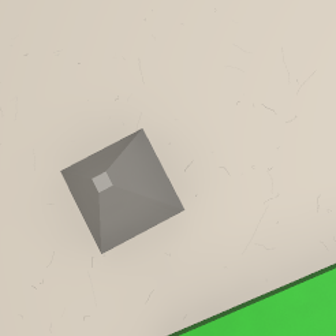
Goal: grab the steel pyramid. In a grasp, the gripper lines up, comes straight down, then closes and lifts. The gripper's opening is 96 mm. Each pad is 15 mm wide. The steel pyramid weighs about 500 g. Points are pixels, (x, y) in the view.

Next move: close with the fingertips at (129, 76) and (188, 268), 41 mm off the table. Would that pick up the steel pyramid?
No.
